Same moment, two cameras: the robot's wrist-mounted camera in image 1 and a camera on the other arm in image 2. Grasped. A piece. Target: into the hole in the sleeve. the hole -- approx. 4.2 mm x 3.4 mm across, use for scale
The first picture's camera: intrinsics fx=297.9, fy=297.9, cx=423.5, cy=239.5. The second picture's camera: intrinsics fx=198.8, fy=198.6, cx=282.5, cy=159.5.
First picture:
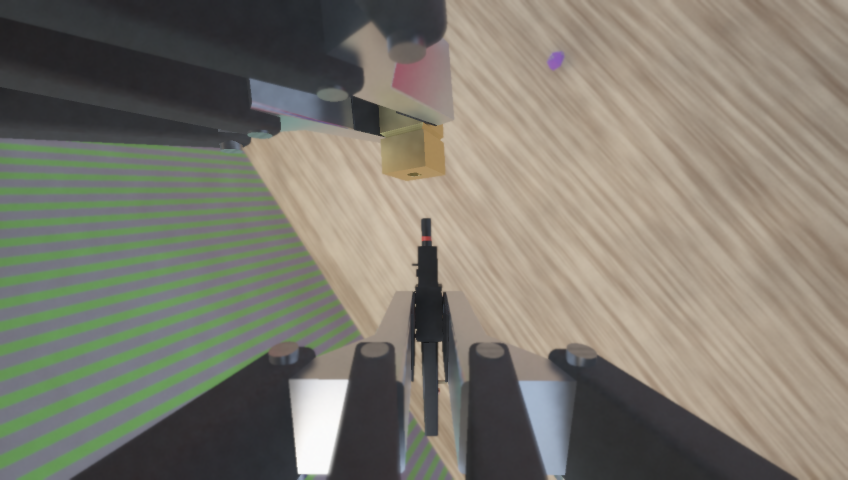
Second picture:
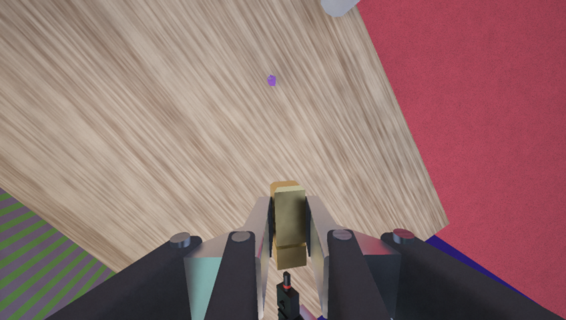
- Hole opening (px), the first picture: (415, 174)
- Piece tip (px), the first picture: (427, 218)
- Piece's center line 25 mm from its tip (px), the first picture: (429, 307)
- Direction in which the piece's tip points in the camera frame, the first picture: [-0.02, -1.00, 0.04]
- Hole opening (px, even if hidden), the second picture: (288, 258)
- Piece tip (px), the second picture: (286, 273)
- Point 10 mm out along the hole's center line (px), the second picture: (289, 279)
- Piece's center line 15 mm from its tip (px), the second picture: (287, 302)
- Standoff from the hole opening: 11.5 mm
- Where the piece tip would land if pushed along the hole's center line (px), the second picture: (286, 251)
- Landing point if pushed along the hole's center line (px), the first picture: (425, 178)

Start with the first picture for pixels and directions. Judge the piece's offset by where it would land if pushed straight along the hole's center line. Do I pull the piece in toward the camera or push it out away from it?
Pull it in toward the camera, 5.4 mm.

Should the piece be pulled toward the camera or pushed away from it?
pulled

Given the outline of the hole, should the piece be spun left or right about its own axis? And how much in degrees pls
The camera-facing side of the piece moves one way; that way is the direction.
Hard to tell from this view: probably between 50° left and 15° left. I'd look again from closer, or from another side.

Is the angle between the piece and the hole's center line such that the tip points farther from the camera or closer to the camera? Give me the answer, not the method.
Farther

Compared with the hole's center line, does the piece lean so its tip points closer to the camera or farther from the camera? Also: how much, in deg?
2° farther

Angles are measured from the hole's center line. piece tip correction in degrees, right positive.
-2

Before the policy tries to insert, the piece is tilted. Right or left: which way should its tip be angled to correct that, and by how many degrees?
Left, 2 degrees

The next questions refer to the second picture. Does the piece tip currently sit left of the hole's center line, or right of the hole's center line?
Left

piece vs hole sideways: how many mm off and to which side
1.2 mm, left
